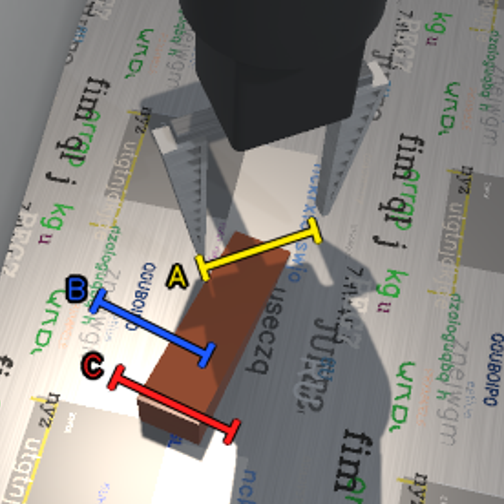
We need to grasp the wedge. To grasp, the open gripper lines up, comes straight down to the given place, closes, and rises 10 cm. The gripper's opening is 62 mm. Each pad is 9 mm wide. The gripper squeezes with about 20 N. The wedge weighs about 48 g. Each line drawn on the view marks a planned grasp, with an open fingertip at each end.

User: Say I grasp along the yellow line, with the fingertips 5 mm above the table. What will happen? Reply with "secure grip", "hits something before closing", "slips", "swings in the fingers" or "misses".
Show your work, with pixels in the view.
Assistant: Open fingertips: (202, 267) and (314, 230)
Way in: clear.
The fingers overlap it by 4 mm from their tips.
They meet a corner or a slope.
That's too steep for friction to hold.
Answer: slips
